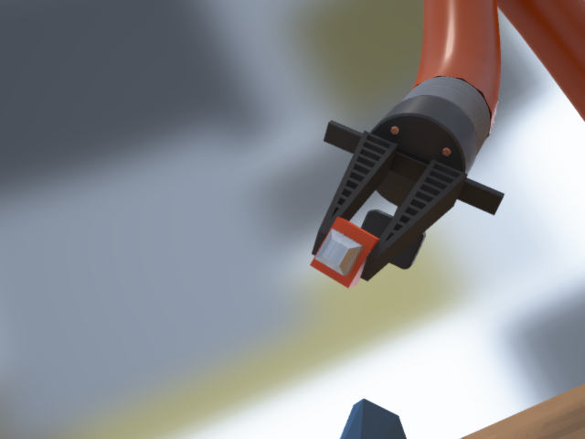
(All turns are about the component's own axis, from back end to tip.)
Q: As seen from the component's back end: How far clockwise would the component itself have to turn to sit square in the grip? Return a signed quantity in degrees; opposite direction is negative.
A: +5
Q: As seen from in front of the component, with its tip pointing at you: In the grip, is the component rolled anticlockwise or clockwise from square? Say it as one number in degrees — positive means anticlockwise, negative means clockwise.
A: -5
